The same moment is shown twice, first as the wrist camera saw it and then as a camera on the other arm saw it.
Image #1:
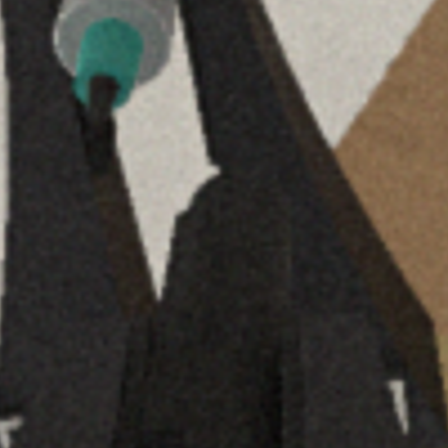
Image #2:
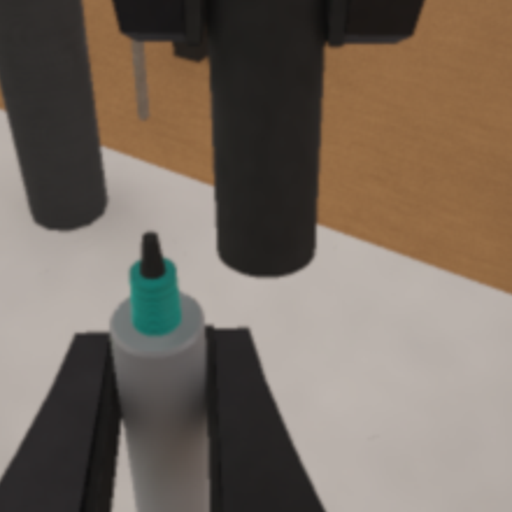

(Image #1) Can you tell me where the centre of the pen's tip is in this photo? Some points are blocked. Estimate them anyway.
(97, 117)

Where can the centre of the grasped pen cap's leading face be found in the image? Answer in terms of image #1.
(240, 212)

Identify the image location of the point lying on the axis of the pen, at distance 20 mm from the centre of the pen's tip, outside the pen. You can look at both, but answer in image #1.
(71, 238)

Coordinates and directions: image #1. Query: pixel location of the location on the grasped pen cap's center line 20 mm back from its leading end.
(227, 332)

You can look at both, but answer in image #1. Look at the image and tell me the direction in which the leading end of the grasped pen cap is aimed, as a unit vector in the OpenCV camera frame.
[0.00, -0.44, 0.90]

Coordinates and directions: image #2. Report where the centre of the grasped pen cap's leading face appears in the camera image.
(265, 250)

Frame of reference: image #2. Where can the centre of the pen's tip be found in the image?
(149, 236)

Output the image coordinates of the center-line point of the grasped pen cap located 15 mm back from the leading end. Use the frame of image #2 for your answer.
(266, 131)

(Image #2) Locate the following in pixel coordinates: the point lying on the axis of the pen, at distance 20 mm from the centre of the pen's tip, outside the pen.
(138, 102)

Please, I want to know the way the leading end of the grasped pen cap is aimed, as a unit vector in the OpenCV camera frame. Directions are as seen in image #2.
[0.04, 0.88, 0.47]

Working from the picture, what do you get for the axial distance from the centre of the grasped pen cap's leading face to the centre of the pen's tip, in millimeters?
5.8

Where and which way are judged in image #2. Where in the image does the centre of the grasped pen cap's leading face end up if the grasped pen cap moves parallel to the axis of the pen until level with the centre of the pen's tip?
(264, 287)

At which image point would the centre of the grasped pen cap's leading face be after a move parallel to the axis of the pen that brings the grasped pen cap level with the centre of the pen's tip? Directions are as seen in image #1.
(241, 180)

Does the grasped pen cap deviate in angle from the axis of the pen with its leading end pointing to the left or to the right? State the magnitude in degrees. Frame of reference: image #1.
3 degrees right

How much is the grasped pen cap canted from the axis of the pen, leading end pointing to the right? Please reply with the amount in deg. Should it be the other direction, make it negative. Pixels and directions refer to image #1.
+3

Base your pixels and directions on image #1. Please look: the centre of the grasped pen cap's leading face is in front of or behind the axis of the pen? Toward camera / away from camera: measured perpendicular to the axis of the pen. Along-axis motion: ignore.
Behind

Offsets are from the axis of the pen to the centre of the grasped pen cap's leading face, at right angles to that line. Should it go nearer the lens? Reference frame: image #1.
Yes

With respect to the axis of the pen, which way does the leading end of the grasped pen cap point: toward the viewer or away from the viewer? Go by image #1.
Away

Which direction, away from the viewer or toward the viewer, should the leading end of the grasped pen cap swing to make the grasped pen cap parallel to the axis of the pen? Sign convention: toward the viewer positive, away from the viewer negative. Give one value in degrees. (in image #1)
+5

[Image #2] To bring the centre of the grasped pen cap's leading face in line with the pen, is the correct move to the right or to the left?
Left

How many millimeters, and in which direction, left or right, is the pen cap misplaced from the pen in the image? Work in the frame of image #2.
14.5 mm, right
